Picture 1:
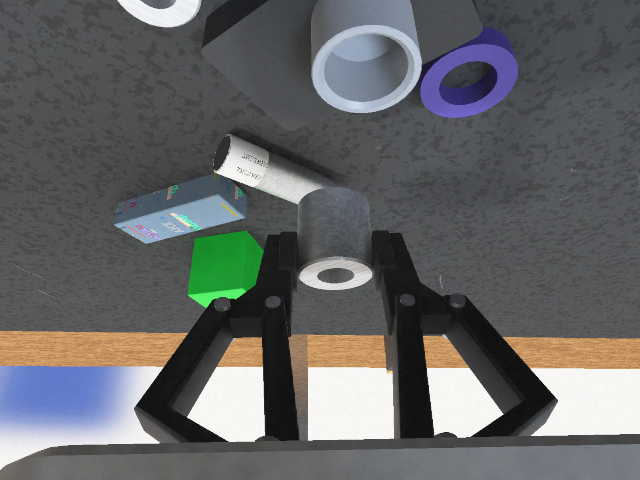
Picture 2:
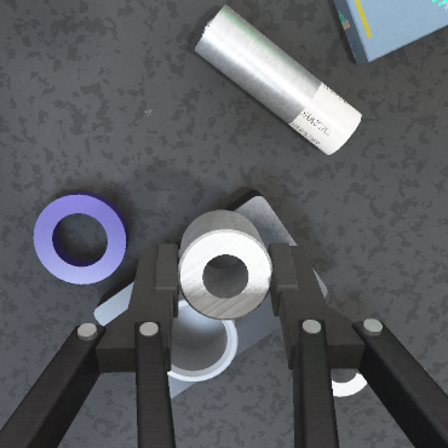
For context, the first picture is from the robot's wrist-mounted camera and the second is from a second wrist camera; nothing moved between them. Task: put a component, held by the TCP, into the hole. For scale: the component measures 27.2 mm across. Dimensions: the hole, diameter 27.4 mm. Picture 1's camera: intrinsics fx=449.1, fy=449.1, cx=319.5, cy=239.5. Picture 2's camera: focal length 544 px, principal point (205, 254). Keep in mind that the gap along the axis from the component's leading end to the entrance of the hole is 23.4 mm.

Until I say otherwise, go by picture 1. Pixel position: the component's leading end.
(333, 207)
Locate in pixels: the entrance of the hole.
(366, 74)
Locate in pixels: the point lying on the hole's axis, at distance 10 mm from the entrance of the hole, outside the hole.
(368, 97)
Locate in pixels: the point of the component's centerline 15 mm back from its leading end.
(334, 241)
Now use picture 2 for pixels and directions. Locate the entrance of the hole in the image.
(193, 341)
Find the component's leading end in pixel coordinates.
(221, 250)
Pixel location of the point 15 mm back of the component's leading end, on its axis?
(223, 262)
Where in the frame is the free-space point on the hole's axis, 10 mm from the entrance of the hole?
(193, 352)
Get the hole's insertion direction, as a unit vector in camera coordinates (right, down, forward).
[-0.02, -0.26, 0.97]
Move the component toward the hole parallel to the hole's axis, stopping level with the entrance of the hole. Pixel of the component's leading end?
(218, 234)
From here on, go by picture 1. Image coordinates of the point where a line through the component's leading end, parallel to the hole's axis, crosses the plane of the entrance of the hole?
(331, 159)
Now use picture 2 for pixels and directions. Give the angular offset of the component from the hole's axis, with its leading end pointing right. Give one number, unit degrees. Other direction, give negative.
0
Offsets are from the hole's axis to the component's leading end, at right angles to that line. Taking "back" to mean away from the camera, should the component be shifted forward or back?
back
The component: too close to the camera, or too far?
Too close
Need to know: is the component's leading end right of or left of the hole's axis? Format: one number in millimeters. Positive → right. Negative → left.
11.7
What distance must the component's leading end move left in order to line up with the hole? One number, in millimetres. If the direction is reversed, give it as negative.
11.7
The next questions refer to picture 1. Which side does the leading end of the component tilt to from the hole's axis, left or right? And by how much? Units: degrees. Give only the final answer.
0°
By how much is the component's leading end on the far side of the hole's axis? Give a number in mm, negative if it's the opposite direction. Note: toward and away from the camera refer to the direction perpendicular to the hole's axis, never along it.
41.9
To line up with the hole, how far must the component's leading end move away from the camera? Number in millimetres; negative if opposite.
-41.9
